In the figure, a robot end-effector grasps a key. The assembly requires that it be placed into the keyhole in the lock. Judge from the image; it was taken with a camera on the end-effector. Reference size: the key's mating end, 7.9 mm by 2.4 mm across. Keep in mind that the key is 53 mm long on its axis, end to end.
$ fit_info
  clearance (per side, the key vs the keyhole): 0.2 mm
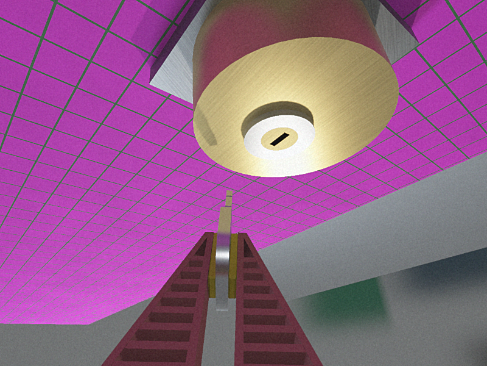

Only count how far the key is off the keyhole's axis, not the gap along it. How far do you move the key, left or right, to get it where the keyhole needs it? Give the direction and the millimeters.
21.6 mm right

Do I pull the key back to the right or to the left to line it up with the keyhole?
right

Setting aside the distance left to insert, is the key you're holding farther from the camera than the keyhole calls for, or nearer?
Farther

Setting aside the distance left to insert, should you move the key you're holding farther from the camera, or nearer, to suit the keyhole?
Nearer

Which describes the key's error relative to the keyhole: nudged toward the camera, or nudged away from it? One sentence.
It's nudged away from the camera.

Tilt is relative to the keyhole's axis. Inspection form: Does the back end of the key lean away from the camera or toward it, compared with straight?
The back end leans 32° toward the camera.

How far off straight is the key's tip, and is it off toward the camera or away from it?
32°, away from the camera

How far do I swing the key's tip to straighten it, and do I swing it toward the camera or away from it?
32°, toward the camera

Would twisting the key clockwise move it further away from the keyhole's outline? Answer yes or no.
No

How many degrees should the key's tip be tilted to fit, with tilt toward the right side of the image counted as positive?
-2°

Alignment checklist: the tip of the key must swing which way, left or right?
left
